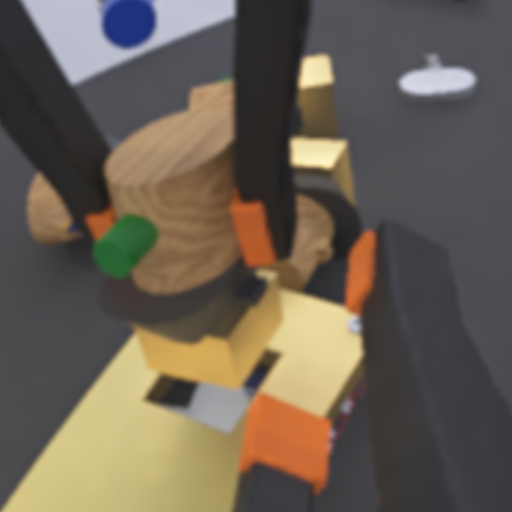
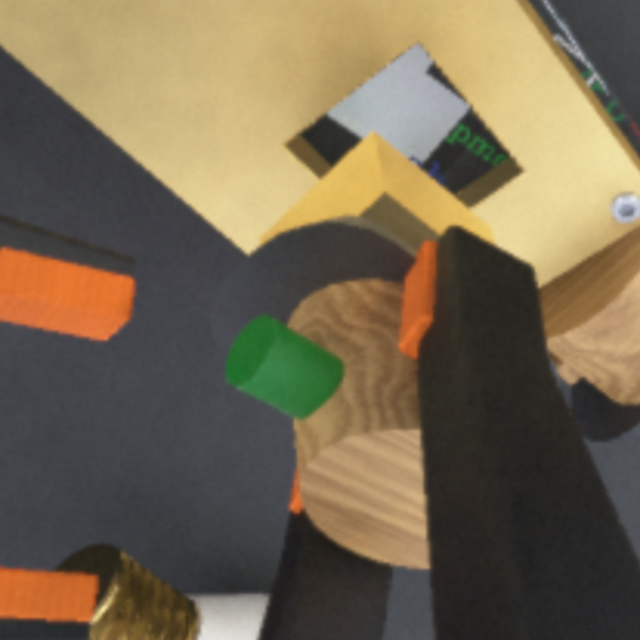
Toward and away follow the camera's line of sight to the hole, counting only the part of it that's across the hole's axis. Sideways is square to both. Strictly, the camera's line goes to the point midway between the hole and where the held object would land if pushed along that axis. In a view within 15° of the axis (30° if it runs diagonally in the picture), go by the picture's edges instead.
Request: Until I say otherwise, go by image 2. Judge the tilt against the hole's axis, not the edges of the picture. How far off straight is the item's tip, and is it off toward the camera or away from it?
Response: 2°, toward the camera

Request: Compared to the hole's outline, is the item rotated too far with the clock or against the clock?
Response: against

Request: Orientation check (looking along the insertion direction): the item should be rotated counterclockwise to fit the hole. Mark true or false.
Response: False

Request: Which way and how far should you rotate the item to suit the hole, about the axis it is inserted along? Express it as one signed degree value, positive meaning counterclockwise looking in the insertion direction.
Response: -5°

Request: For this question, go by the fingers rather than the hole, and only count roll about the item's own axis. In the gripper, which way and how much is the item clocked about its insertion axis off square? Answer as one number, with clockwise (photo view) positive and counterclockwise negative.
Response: 16°

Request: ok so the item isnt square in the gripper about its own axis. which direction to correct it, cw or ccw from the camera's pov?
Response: ccw

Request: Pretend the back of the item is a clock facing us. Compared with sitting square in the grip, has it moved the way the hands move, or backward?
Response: It has moved the way the hands move, 16°.

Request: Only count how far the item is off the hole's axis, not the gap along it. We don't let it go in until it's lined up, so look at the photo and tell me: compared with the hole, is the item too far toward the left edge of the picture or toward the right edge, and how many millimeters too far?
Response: Toward the left edge, 5.2 mm

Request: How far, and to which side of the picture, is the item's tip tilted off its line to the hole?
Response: 6° to the left

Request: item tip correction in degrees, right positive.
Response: 6

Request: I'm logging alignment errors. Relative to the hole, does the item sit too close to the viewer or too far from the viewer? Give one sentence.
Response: It sits too far from the viewer.

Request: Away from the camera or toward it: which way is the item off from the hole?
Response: away
